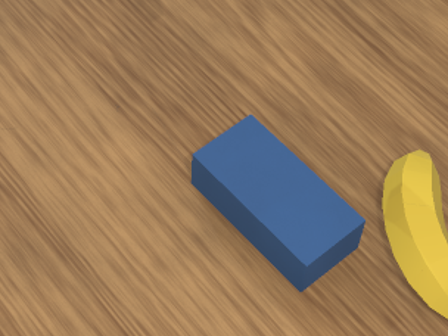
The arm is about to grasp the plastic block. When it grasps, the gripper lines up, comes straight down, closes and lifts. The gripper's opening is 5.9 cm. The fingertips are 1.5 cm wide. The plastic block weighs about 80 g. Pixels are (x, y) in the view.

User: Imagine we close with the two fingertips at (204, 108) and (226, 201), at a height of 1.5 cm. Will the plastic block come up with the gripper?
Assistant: No.
